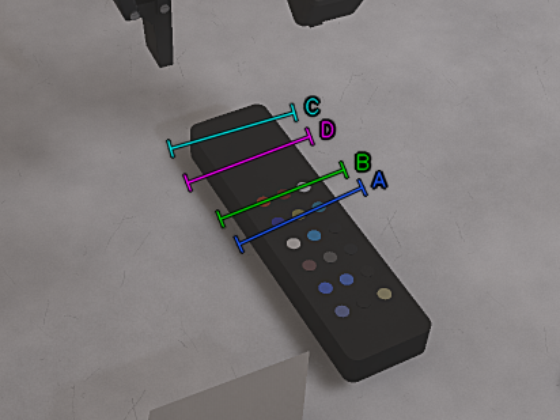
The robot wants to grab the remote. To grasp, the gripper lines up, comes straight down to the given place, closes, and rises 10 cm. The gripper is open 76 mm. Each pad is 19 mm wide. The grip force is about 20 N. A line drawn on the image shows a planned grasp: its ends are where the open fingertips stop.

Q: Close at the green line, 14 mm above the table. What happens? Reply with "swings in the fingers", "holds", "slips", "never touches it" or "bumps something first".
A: holds
